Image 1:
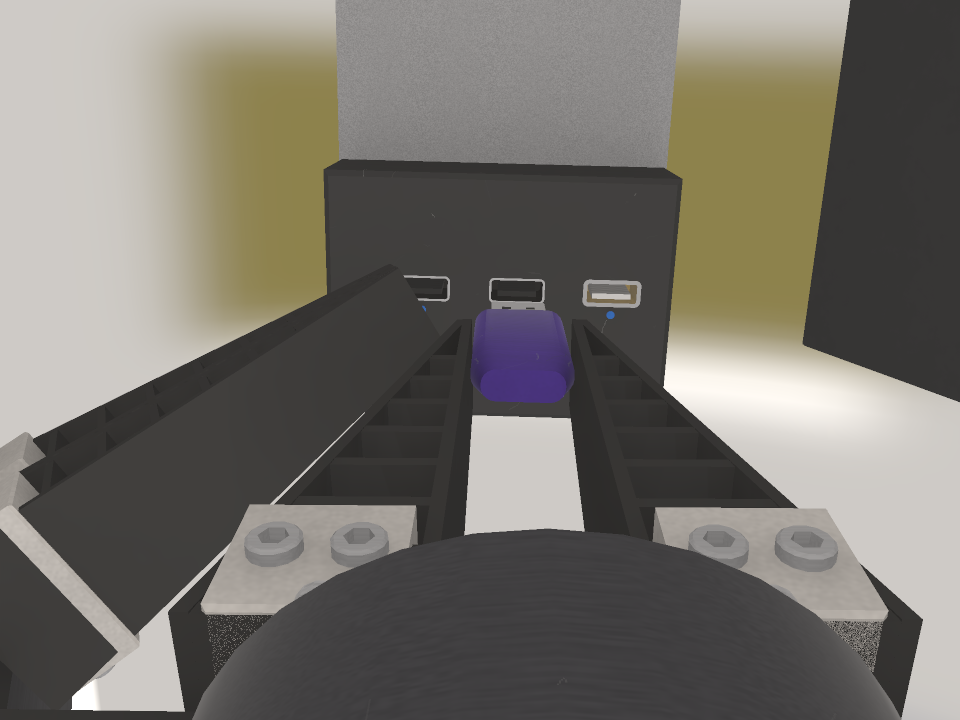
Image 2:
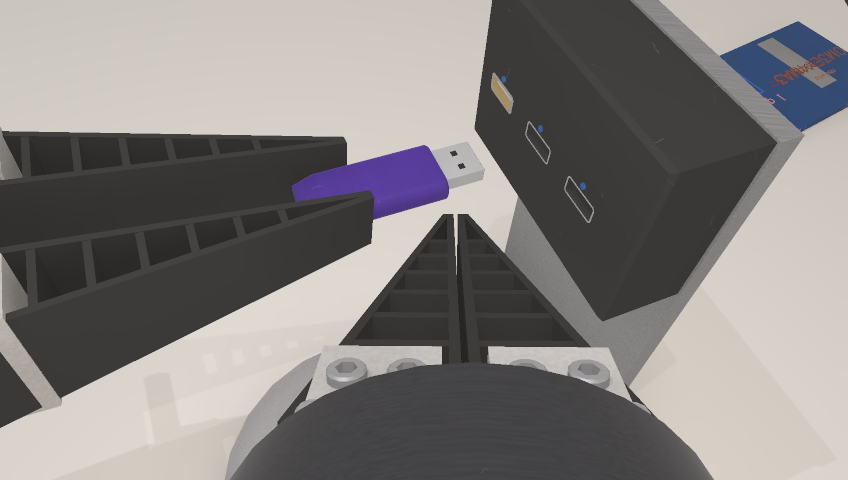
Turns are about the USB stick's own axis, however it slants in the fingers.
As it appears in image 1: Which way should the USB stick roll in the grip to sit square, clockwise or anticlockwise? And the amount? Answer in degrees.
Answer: 2 degrees anticlockwise
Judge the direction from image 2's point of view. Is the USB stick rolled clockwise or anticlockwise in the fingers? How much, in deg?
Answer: 2 degrees clockwise
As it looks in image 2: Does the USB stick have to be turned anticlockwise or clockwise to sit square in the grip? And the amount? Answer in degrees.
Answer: 2 degrees anticlockwise
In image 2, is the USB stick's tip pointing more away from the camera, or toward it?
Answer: away
